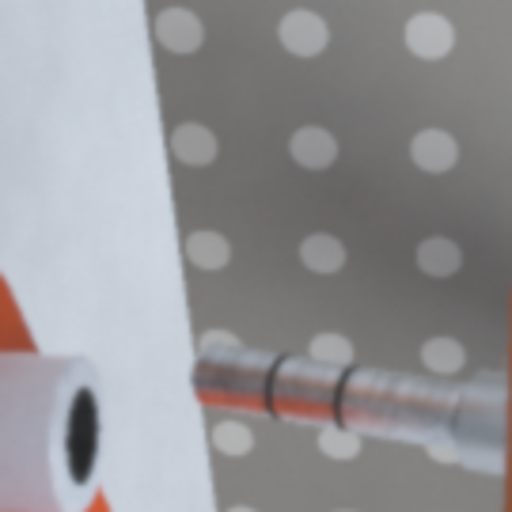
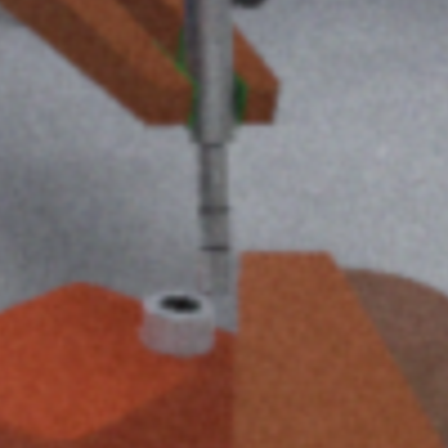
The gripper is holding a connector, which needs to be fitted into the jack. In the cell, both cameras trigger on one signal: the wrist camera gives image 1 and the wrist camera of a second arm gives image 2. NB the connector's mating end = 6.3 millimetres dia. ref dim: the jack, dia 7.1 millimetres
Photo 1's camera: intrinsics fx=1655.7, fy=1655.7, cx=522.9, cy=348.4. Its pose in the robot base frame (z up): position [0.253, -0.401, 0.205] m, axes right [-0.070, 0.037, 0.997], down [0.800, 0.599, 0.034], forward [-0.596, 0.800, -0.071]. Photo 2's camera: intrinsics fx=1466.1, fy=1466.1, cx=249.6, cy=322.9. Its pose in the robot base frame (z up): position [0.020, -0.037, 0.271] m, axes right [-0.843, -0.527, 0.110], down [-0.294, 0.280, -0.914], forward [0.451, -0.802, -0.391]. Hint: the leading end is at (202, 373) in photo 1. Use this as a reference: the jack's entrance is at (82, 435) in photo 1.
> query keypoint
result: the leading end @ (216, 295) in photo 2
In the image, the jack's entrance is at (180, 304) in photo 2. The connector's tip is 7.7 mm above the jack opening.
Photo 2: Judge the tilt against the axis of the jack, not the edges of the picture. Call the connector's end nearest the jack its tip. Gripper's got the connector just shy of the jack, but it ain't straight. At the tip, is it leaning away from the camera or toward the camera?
Toward
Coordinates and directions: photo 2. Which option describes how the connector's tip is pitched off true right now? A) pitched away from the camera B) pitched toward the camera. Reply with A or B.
B
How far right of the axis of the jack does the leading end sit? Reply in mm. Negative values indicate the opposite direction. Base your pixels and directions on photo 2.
7
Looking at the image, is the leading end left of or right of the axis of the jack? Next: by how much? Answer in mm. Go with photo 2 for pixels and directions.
right, 7 mm
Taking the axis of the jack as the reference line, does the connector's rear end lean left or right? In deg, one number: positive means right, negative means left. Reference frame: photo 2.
-8
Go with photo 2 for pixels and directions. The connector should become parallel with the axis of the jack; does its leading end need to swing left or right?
left
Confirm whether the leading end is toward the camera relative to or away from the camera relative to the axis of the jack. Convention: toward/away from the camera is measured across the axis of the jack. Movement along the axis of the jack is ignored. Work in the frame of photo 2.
toward
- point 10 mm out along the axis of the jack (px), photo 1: (188, 440)
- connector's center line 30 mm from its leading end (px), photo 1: (476, 419)
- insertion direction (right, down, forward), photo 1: [-1.00, -0.03, 0.07]
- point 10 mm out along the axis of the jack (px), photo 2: (184, 259)
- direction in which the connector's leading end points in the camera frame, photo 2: [0.03, 0.99, 0.12]
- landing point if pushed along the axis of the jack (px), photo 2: (212, 330)
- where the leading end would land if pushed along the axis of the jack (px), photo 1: (126, 370)
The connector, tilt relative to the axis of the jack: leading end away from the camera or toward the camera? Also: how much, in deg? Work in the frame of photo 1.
away, 17°
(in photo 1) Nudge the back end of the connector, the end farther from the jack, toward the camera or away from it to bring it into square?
Away from it
